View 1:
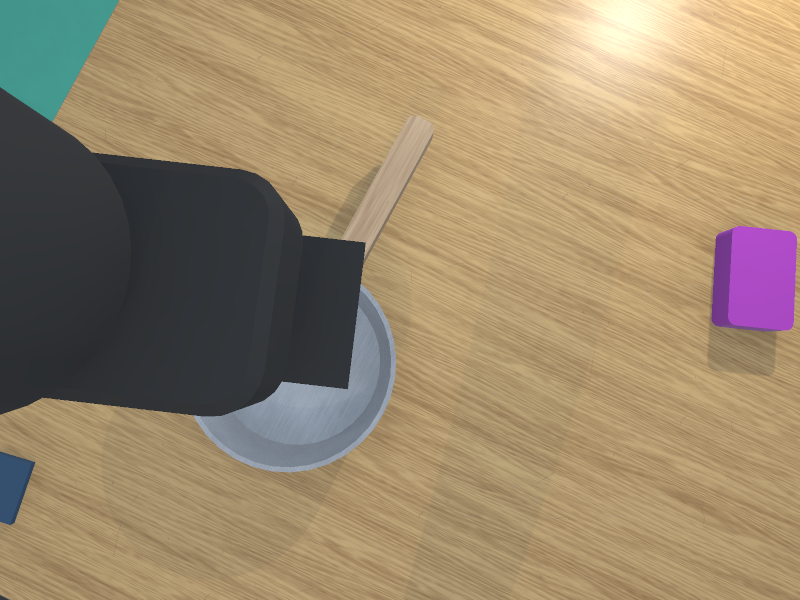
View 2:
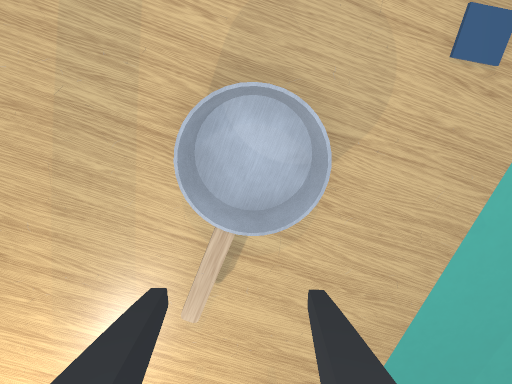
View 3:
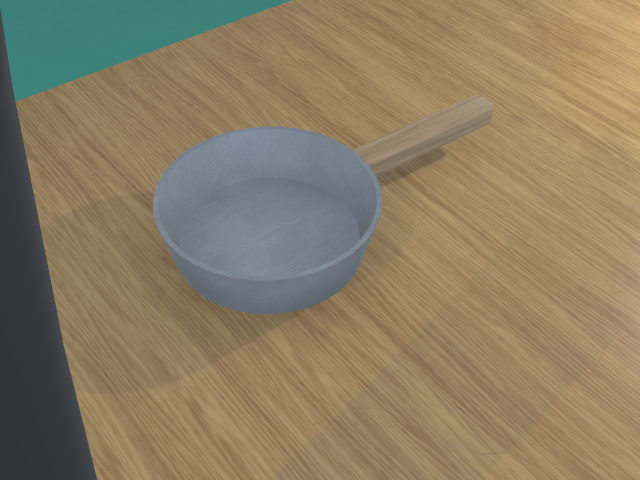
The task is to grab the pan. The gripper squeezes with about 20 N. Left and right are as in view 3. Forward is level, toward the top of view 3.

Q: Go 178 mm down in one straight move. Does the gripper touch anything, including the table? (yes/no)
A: no
